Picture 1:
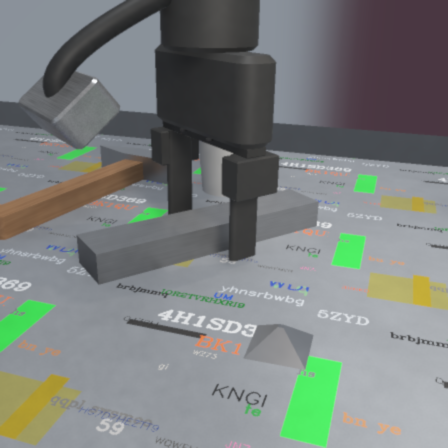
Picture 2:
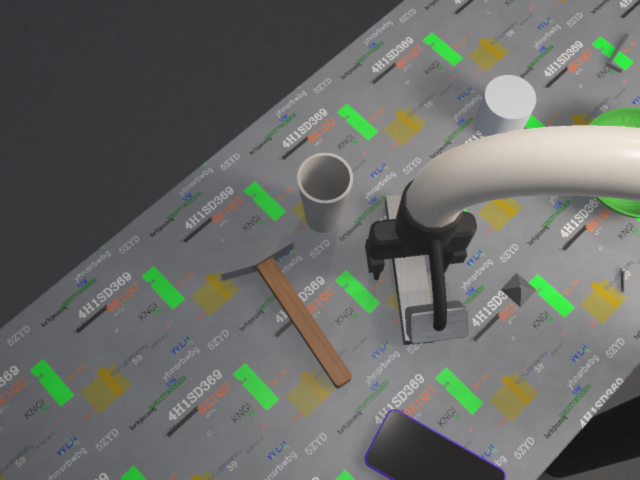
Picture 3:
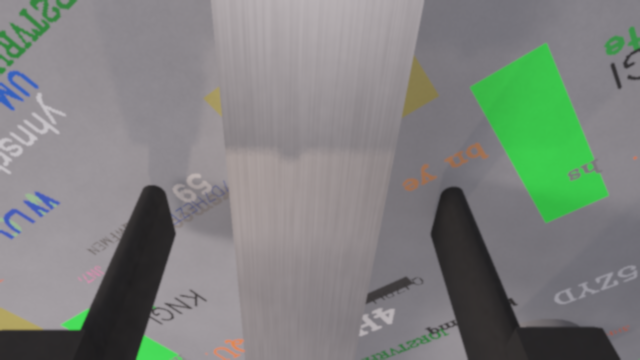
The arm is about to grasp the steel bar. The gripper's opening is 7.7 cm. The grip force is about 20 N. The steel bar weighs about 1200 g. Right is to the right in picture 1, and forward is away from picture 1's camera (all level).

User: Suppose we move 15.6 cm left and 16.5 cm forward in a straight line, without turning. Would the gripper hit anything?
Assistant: Yes.
